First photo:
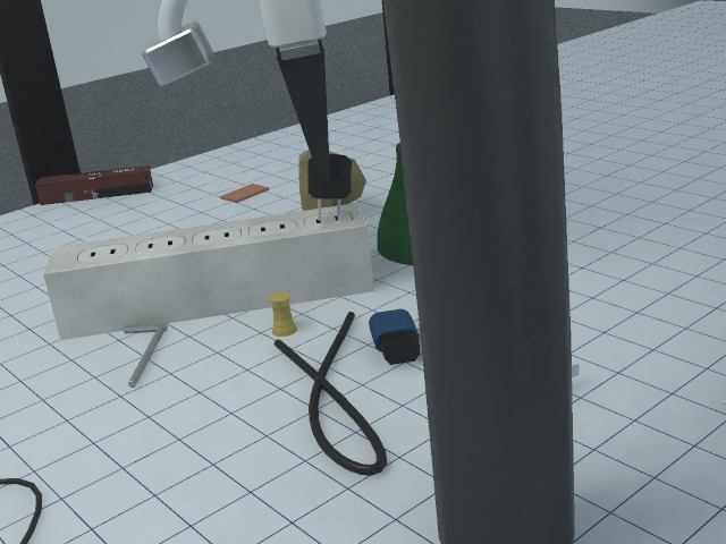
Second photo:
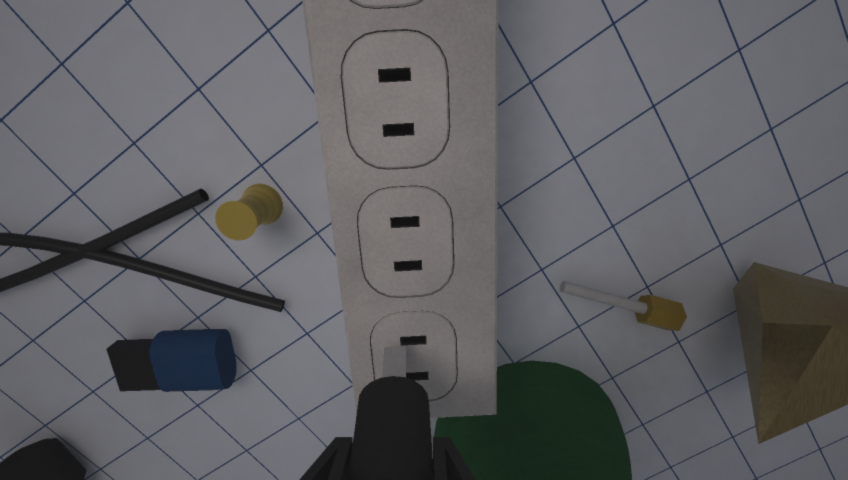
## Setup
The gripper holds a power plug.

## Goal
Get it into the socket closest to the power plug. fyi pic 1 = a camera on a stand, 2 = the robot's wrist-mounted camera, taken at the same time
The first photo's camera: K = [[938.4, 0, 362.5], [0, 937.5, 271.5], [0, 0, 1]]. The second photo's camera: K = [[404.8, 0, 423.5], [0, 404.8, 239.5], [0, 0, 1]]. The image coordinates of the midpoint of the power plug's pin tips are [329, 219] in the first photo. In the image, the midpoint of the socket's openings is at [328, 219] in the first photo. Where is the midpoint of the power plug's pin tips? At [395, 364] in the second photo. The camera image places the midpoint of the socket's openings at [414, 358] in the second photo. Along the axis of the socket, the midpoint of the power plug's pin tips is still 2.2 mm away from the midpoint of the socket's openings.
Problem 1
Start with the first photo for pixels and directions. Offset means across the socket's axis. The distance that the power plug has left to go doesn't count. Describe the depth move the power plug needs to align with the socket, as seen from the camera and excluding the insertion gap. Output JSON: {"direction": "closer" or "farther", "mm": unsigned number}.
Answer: {"direction": "farther", "mm": 5.6}
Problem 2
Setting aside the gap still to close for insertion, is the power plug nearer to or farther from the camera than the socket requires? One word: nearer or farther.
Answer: nearer
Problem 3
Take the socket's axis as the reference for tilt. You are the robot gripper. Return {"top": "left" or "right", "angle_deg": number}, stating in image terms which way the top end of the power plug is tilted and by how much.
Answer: {"top": "right", "angle_deg": 7}
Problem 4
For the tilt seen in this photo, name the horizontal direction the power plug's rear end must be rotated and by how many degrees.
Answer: Left, 7°
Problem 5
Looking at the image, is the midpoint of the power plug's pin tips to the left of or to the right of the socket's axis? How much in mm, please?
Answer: 0.7 mm right
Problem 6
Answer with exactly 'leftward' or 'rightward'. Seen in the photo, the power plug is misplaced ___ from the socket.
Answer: rightward
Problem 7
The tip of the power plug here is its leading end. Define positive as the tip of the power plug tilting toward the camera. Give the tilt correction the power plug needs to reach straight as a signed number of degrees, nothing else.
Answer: -2
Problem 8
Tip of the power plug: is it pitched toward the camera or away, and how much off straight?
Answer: Toward, 2°
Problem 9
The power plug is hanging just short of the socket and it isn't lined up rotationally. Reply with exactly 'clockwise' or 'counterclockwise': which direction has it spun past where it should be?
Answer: clockwise
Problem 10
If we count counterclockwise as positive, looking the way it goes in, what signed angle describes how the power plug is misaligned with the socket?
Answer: -3°
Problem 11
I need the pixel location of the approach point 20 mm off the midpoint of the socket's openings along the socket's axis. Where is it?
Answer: [324, 191]
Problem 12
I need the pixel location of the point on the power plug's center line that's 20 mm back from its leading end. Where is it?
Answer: [329, 189]
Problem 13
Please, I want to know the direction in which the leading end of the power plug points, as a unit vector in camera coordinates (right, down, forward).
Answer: [-0.03, 0.93, 0.37]
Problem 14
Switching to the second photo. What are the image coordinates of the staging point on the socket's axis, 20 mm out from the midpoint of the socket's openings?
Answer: [414, 405]
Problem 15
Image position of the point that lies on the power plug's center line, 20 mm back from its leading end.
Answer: [394, 421]
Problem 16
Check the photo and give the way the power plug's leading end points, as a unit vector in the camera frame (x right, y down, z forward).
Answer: [-0.04, -0.44, 0.90]
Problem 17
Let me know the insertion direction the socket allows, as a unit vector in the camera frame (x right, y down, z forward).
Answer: [-0.01, -0.32, 0.95]
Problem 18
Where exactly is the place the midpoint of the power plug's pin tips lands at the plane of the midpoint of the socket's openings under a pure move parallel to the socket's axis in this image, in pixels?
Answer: [396, 360]
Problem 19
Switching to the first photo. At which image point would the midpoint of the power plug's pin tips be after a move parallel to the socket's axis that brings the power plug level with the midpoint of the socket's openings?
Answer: [329, 222]
